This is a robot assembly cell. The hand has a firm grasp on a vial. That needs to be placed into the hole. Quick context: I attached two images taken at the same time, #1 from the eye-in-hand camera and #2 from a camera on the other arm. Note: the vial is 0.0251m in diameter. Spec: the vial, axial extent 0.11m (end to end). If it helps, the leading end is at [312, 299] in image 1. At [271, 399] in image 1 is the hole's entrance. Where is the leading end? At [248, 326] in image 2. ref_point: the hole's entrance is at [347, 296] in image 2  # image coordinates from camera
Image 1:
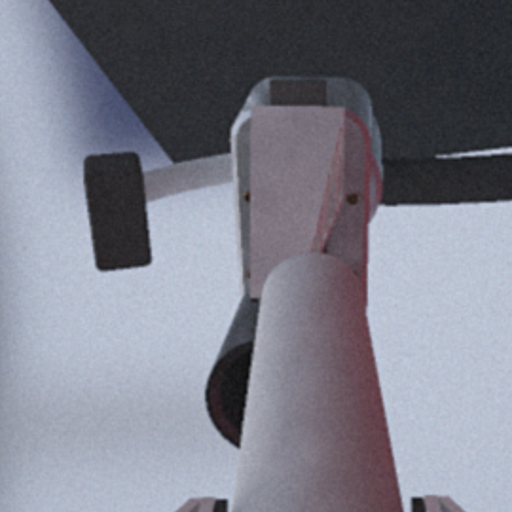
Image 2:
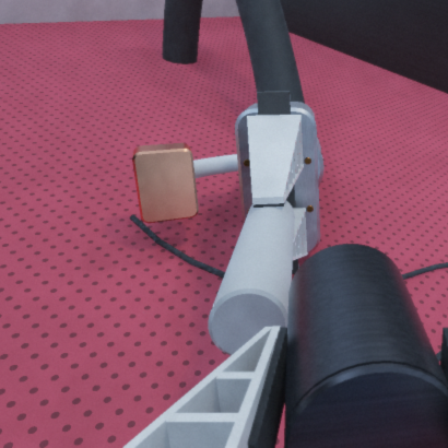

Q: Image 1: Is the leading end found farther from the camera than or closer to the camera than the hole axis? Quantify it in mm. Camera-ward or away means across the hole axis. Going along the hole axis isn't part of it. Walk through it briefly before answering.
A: Image 1: leading end at [312, 299], hole at [271, 399]
Image 2: leading end at [248, 326], hole at [347, 296]
Let g be the gap along the axis, d the offset away from image 1's camera, and s the offset to the right in image 1
s ≈ 4.6 mm
In image 1 it looks -25.8 mm out along the axis: 0.49 g + 0.87 d - 0.02 s = -25.8
In image 2 it looks -32.1 mm across the axis (right is positive): 1.0 d + 0.06 s = -32.1
Solving: g = 5.0 mm, d = -32.4 mm
So: Closer, 32.4 mm
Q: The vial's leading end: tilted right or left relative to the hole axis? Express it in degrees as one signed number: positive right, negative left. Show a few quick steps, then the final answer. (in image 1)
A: Leading end at [312, 299]
50 mm back along its center line: [315, 400]
If it were straight, that would be at [293, 398]
The difference has a component of 21.6 px right
At about 5.36 px/mm, that's 21.6 / 5.36 = 4.0 mm
Its rear end leans asin(4.0 / 50) = 5° that way, so its leading end points left
So: -5
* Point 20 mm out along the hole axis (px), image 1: [261, 440]
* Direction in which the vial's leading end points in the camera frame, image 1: [-0.05, -0.29, 0.95]
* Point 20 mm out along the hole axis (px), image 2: [341, 264]
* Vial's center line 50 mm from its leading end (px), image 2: [262, 261]
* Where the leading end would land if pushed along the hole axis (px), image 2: [247, 335]
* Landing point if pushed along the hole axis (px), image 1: [313, 292]
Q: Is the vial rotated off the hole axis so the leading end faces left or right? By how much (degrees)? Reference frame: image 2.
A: Left, 1 degree
